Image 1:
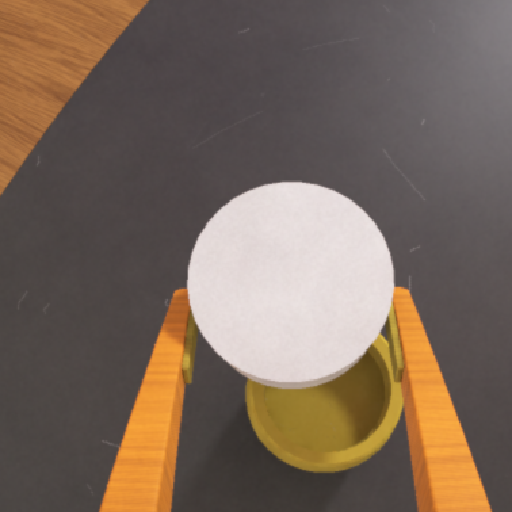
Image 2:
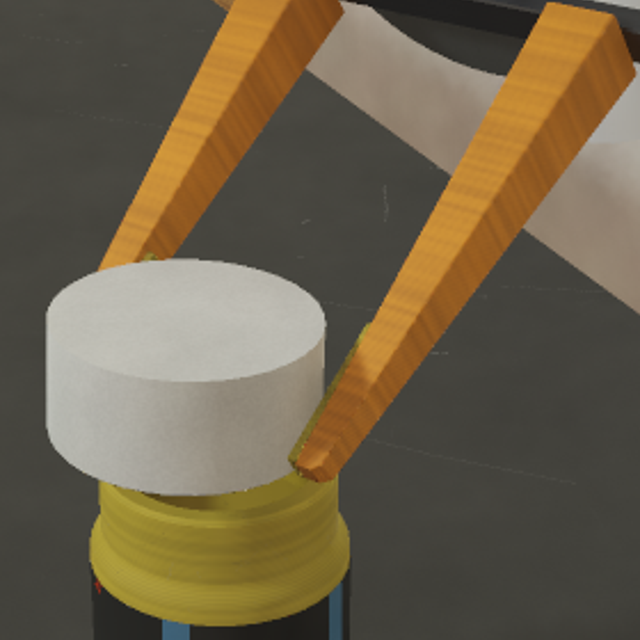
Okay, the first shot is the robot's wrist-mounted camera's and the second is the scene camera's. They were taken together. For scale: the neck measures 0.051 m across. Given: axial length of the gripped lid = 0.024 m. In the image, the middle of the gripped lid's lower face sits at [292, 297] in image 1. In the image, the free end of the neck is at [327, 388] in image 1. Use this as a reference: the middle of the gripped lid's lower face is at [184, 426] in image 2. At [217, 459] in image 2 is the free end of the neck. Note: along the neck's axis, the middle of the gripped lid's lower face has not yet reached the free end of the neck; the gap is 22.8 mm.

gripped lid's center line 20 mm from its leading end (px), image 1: [290, 281]
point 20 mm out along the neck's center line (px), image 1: [332, 381]
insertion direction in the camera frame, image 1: [-0.01, 0.24, 0.97]
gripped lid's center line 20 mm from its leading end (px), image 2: [185, 335]
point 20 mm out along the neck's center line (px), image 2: [216, 375]
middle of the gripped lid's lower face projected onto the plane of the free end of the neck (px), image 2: [186, 526]
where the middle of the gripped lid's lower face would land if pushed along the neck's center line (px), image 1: [291, 314]

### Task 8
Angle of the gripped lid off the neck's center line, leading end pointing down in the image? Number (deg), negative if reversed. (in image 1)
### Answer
-1

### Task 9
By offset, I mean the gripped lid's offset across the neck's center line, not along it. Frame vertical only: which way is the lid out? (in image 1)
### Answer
Toward the top

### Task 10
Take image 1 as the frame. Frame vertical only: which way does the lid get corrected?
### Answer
Toward the bottom

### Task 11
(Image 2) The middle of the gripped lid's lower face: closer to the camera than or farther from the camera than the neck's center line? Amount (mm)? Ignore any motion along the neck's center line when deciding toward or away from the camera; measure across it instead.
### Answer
closer, 26.5 mm

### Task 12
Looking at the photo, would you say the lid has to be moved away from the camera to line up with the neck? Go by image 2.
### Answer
Yes
